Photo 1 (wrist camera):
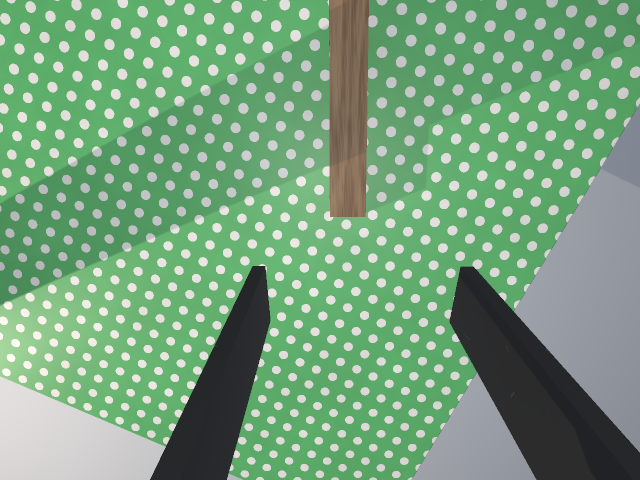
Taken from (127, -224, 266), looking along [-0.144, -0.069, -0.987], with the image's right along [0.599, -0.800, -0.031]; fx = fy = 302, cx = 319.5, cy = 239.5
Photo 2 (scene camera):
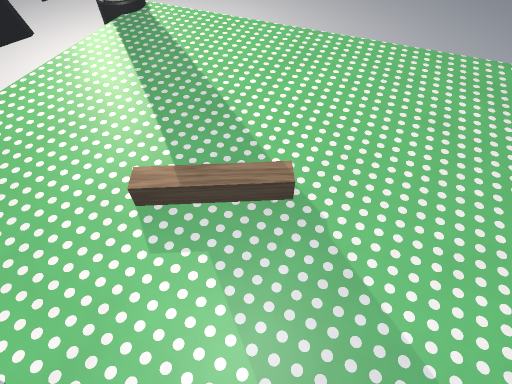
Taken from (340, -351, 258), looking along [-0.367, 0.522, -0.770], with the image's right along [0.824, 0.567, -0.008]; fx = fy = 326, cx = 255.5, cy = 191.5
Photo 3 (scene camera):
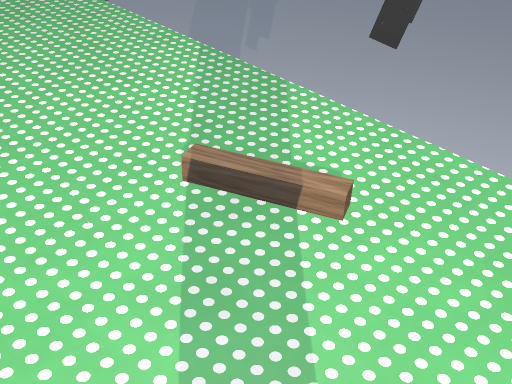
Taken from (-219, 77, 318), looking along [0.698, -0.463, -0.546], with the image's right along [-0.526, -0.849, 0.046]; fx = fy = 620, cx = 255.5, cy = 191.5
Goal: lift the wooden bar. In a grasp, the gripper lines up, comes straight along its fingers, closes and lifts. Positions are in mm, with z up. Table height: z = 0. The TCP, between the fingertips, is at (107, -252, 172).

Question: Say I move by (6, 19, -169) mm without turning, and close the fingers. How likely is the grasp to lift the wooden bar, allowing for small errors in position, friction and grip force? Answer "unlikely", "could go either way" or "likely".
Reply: could go either way

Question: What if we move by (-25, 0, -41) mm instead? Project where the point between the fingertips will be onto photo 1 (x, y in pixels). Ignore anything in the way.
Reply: (318, 306)

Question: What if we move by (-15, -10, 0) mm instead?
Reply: (355, 346)

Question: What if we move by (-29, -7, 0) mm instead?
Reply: (323, 372)

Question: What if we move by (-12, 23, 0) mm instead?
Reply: (282, 281)
